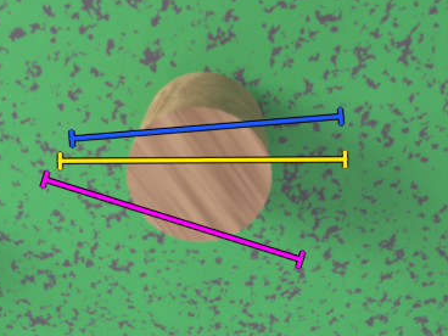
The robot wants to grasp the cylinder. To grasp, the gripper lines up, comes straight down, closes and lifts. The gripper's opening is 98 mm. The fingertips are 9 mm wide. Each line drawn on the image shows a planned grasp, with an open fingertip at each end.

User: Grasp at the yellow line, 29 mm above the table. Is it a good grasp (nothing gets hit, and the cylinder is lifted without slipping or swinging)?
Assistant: Yes
